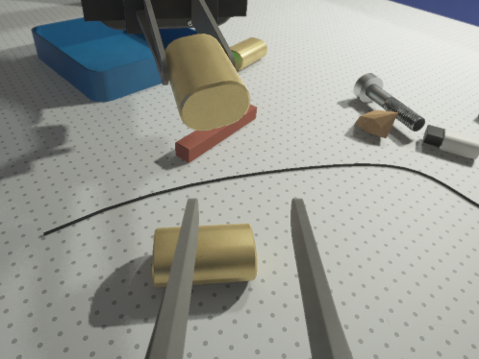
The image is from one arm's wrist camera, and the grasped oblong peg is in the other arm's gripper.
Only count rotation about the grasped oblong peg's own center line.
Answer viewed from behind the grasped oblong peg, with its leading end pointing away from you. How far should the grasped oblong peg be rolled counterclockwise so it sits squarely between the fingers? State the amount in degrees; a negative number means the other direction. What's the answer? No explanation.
10
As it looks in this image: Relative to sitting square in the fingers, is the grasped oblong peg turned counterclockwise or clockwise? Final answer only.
Counterclockwise
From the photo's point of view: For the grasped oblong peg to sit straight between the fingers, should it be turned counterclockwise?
No
